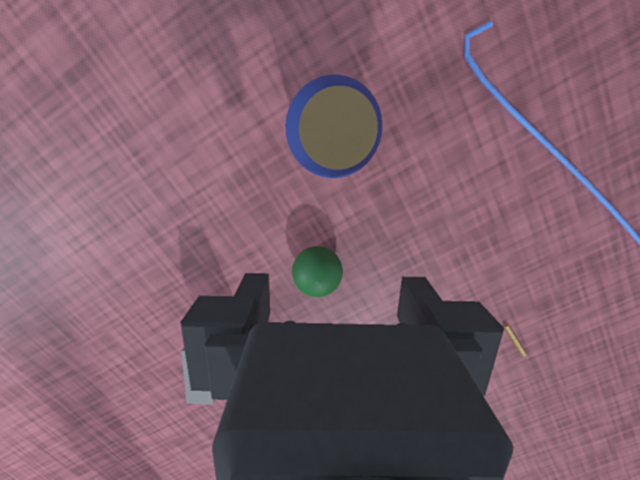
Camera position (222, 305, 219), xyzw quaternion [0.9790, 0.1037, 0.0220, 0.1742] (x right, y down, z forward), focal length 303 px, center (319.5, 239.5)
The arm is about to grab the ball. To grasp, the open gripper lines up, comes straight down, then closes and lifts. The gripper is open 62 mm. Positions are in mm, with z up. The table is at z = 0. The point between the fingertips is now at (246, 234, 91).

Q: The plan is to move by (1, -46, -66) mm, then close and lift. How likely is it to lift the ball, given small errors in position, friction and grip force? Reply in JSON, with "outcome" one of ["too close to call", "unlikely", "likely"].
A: {"outcome": "too close to call"}

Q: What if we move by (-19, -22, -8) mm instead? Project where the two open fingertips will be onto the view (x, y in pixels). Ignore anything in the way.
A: (230, 314) and (348, 316)

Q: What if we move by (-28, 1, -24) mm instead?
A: (226, 259) and (340, 262)

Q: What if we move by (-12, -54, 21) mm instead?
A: (220, 409) and (351, 411)
